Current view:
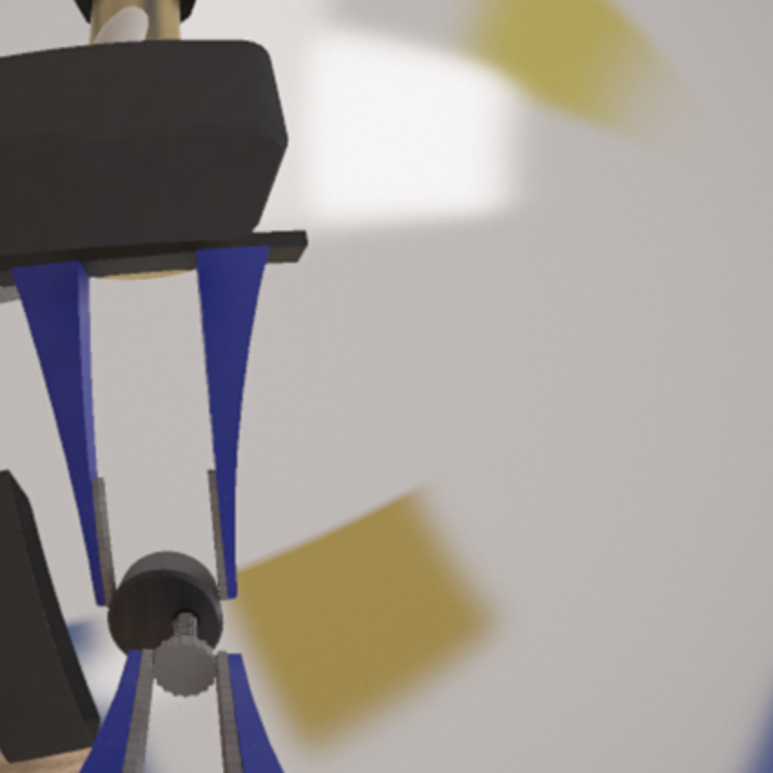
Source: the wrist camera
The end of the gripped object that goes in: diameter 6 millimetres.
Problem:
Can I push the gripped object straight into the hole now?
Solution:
Yes. It's lined up and straight, so guide it straight in.

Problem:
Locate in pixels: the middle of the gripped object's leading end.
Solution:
(186, 621)

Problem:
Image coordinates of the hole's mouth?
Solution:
(186, 621)

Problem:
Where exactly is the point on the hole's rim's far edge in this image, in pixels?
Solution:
(185, 630)

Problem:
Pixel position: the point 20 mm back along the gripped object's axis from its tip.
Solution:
(185, 651)

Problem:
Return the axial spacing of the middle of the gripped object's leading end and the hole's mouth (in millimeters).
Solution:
0.6

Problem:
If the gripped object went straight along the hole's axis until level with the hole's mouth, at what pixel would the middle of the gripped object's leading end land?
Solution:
(186, 621)

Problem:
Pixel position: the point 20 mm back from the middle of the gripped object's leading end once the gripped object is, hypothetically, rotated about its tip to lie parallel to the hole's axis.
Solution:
(185, 651)
